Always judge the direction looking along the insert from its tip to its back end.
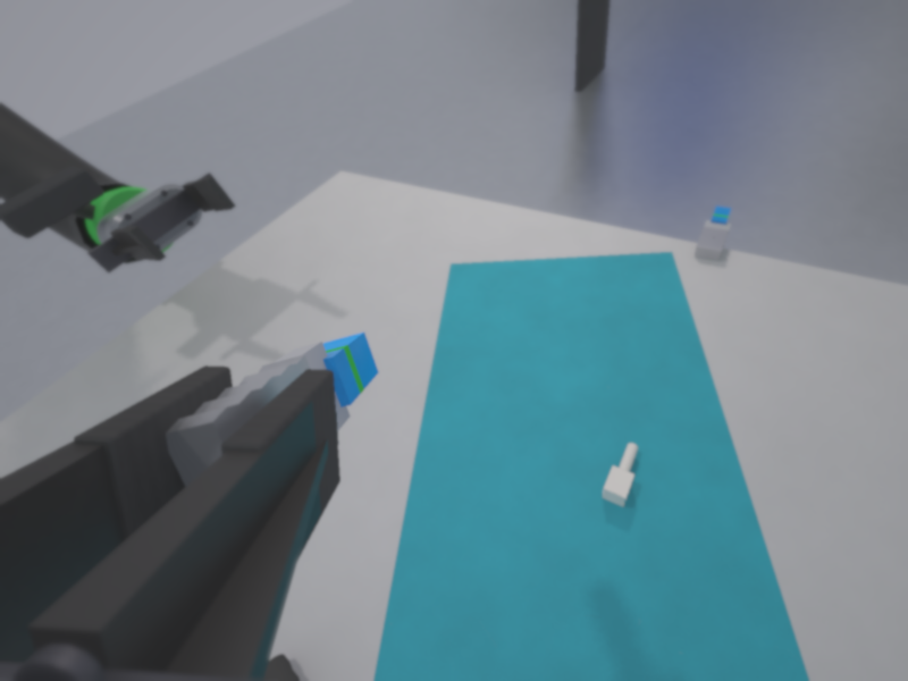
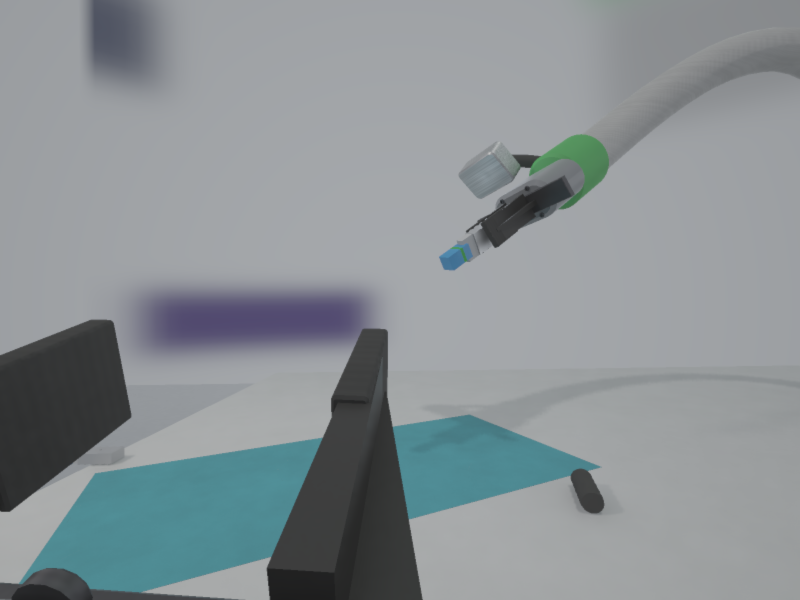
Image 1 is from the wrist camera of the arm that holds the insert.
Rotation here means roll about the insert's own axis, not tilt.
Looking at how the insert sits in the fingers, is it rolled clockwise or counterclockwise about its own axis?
Clockwise
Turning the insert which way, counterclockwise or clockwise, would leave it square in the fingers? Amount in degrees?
Counterclockwise, 17.4°
